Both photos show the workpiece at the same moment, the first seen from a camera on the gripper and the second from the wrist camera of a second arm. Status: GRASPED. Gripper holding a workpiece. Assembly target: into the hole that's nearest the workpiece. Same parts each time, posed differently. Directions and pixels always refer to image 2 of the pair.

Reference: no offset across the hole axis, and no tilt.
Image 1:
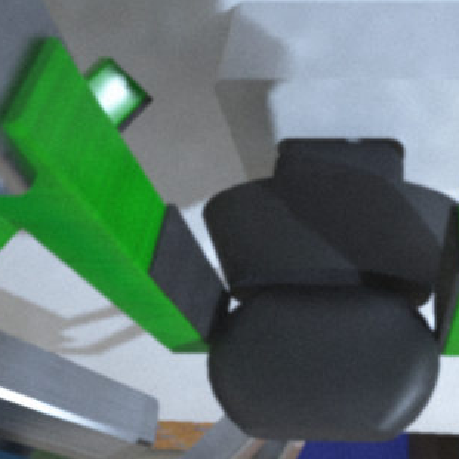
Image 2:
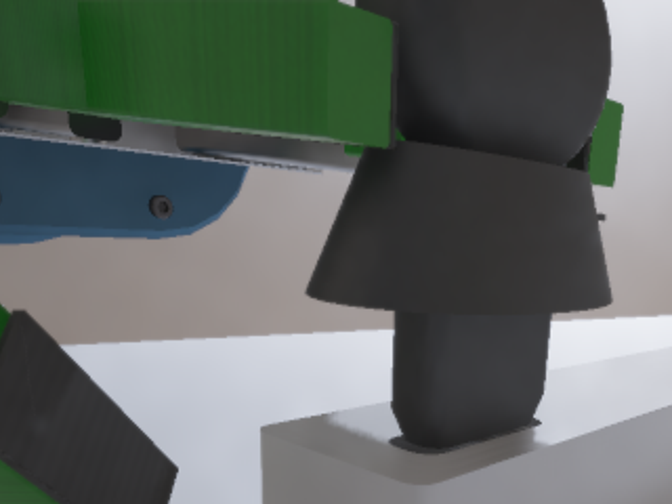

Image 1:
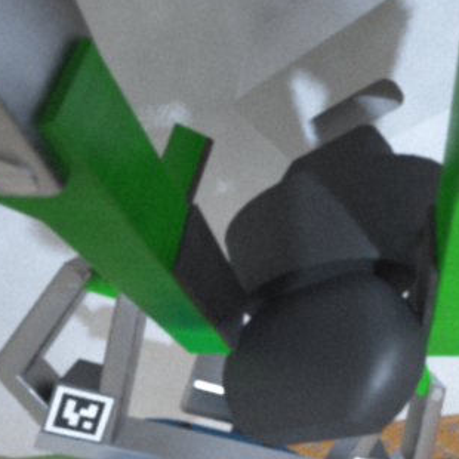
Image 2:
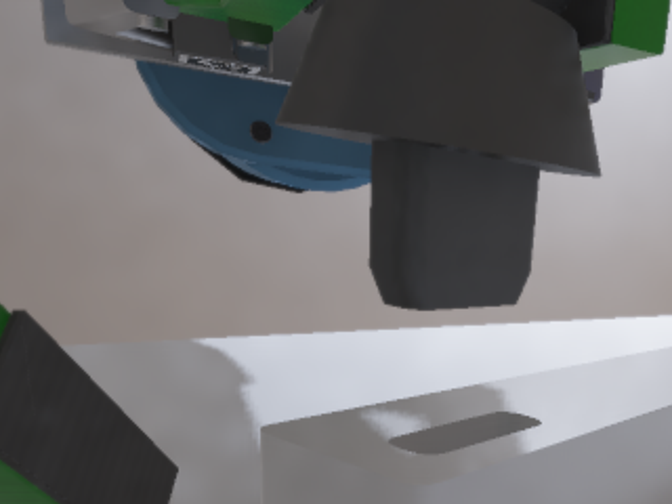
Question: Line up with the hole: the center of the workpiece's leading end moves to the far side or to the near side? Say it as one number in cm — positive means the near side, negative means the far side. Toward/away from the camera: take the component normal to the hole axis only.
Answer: +0.33

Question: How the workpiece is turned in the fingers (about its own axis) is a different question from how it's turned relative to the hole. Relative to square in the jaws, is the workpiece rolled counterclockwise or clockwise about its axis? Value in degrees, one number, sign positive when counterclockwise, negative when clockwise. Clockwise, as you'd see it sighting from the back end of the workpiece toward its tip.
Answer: +32

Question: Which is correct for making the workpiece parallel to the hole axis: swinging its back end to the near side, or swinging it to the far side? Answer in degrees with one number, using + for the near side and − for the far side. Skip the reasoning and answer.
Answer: 0
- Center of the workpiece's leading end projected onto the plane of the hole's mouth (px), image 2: (447, 423)
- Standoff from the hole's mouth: 1.86 cm

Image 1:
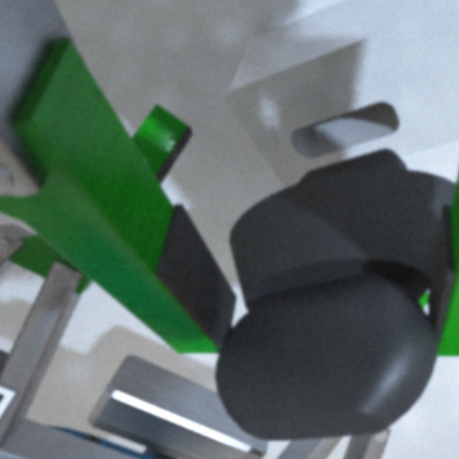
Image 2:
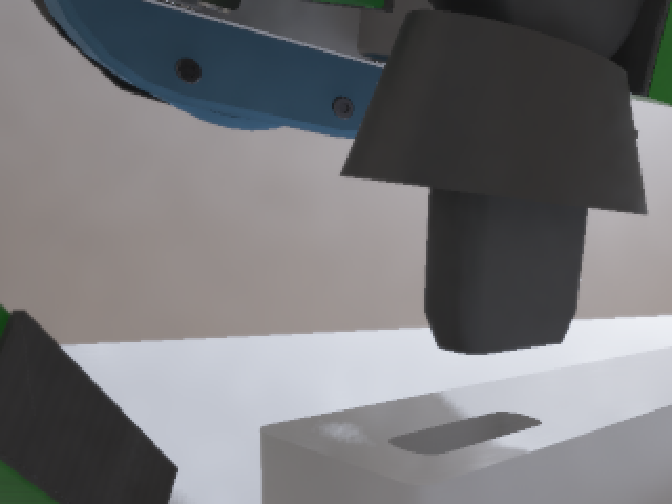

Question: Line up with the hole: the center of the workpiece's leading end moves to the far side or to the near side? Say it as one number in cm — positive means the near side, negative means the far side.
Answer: +0.04

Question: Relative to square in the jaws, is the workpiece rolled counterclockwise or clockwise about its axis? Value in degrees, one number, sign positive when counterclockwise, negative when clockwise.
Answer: +21

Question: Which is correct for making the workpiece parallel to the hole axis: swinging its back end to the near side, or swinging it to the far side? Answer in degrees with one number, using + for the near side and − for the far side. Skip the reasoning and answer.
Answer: 0
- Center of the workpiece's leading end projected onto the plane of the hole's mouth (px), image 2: (496, 432)
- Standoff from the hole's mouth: 1.38 cm

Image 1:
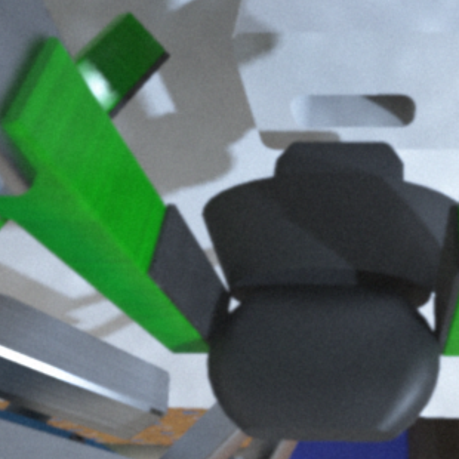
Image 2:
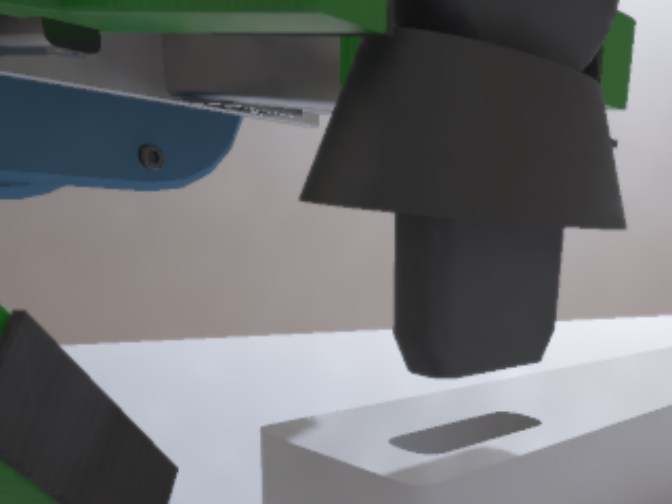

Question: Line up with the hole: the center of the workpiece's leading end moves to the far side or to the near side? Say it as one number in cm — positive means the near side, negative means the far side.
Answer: -0.38

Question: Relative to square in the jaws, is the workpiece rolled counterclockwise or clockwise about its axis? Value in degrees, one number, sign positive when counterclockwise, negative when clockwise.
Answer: 0

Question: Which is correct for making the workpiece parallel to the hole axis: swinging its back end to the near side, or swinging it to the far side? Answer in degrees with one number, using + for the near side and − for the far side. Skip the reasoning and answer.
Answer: 0
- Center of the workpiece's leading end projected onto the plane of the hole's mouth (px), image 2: (473, 438)
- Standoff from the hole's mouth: 1.11 cm
